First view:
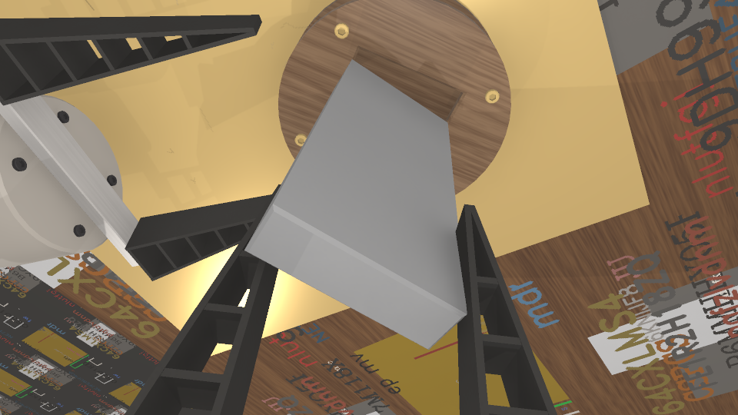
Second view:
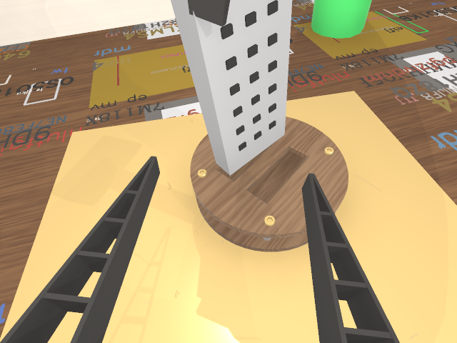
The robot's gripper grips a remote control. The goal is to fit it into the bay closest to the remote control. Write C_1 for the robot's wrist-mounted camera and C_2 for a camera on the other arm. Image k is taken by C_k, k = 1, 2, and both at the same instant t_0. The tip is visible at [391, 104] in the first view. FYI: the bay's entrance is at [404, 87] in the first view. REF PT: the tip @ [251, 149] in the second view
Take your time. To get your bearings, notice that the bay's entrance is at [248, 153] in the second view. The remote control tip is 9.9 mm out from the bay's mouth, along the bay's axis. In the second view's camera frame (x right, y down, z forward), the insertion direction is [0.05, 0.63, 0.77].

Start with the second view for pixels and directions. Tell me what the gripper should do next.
Tilt the remote control's tail end 5° right and 2° to the far side, pivoting on its tip. Twist it 9° counterclockwise, as seen from its tail end. Shift the remote control 1.9 mm left and 6.0 mm to the far side. Then push it straight in.

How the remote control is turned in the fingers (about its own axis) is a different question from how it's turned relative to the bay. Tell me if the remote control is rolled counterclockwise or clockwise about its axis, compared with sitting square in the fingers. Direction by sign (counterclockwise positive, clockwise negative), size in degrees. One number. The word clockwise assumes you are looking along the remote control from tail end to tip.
-27
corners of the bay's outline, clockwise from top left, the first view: [359, 48], [463, 93], [446, 123], [346, 81]
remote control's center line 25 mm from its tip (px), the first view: [387, 127]
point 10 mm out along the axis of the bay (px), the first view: [405, 97]
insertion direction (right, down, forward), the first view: [0.05, -0.58, 0.81]
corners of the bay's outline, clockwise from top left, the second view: [216, 168], [260, 130], [277, 139], [233, 180]
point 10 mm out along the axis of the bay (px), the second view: [248, 142]
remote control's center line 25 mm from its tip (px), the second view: [248, 118]
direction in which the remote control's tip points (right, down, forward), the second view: [0.14, 0.61, 0.78]
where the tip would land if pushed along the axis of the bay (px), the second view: [250, 159]
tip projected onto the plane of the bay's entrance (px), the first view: [392, 95]

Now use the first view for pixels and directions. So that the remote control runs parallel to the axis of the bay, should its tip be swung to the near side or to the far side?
near side

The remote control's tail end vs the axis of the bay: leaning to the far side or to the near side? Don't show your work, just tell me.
near side
